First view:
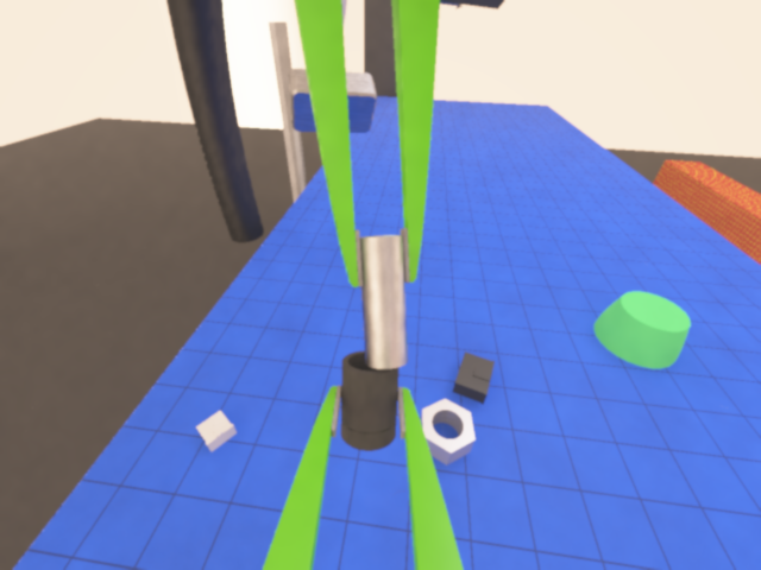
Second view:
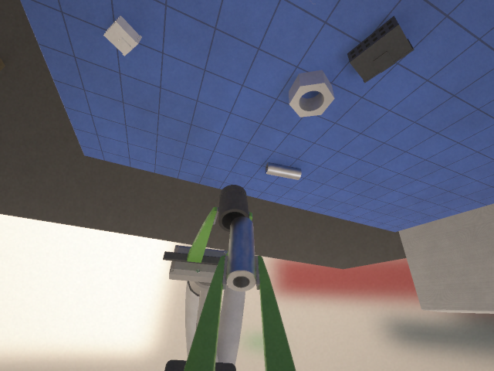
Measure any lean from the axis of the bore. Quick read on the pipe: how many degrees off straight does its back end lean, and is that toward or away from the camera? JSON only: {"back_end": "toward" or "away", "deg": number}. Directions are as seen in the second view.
{"back_end": "toward", "deg": 6}
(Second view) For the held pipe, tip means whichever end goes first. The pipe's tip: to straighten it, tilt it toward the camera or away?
Toward, by 6°.
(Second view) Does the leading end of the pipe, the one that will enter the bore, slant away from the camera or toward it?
away
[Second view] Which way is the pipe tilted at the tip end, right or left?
Right
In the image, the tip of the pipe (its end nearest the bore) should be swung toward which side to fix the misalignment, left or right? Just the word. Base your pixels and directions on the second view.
left
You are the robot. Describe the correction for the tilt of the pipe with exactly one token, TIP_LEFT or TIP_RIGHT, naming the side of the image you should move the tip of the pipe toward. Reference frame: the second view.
TIP_LEFT
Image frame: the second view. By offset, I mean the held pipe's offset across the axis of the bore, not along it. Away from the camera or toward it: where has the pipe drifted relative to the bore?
Away from it
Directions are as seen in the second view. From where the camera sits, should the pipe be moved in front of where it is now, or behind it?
in front
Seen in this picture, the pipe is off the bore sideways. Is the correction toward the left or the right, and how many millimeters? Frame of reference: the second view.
Toward the left, 6.2 mm
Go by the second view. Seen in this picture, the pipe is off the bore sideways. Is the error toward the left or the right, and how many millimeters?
Toward the right, 6.2 mm
